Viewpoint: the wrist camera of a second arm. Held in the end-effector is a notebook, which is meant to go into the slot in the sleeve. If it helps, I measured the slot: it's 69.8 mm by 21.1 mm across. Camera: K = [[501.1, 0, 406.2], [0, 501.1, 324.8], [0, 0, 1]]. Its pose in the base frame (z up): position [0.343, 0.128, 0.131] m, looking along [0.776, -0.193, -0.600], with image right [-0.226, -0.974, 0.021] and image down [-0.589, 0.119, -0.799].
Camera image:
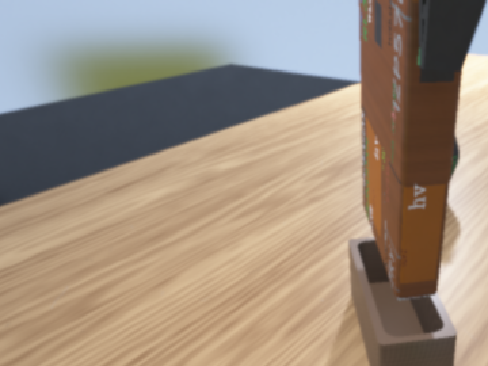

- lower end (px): [396, 246]
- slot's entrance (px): [395, 280]
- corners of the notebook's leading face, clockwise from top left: [364, 205], [394, 203], [435, 296], [399, 301]
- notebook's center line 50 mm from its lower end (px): [400, 116]
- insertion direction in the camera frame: [-0.02, 0.80, 0.60]
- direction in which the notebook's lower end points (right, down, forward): [-0.04, 0.72, 0.70]
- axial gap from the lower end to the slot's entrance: 11 mm
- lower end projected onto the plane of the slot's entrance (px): [396, 269]
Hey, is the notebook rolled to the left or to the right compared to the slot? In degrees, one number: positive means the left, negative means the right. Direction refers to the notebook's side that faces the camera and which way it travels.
-1
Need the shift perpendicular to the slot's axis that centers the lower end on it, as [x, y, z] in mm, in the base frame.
[-7.8, 1.9, 0.0]
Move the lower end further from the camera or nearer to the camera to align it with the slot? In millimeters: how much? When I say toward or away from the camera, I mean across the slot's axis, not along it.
nearer, 8 mm
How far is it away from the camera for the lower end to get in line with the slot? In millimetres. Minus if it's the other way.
-8
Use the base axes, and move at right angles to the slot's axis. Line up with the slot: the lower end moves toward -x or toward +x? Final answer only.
-x
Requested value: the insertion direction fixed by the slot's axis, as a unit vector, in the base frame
[0.00, 0.00, -1.00]
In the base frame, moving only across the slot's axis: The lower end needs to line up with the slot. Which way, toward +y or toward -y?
+y
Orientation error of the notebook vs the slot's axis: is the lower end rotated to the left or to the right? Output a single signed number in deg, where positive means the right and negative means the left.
-1
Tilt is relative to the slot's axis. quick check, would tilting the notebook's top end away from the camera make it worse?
no
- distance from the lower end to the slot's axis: 8 mm
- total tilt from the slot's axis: 7 degrees
